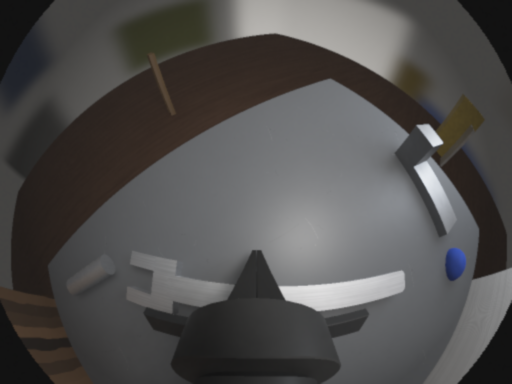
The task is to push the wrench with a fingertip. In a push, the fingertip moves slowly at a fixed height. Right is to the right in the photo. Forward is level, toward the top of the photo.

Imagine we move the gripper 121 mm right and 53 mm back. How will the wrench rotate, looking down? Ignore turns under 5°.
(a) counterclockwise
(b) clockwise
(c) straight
b

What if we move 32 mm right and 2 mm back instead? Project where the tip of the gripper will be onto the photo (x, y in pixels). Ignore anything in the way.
[291, 257]

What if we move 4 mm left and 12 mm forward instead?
[252, 242]

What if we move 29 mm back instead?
[256, 287]
